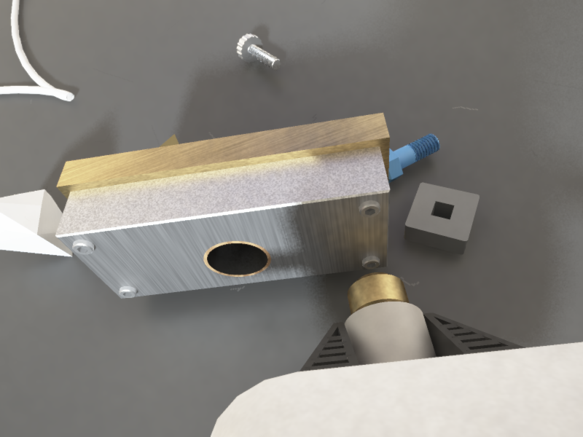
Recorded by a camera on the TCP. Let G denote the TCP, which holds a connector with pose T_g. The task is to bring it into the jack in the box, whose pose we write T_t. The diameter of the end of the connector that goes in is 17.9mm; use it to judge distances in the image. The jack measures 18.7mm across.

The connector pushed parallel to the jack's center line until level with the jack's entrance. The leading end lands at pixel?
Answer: [370, 267]

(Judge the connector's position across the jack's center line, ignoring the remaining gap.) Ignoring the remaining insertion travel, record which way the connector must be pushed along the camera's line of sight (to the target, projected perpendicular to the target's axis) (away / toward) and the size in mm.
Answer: Toward, 10.7 mm

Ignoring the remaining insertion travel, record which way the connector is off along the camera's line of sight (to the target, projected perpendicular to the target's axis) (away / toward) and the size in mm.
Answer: Away, 10.7 mm

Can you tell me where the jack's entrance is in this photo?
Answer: [237, 259]

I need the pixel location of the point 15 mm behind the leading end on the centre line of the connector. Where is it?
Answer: [384, 326]

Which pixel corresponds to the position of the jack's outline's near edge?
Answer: [232, 243]

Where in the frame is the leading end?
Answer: [373, 283]

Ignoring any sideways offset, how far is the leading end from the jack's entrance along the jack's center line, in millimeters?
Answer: 6.0 mm

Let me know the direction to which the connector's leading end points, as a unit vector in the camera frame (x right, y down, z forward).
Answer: [-0.07, -0.73, 0.68]

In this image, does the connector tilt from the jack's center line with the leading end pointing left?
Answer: yes

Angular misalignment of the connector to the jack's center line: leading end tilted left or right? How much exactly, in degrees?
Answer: 1.7° left

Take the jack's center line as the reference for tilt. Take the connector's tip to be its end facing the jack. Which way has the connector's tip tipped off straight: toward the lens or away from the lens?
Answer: Away from the lens, by 5.9°.
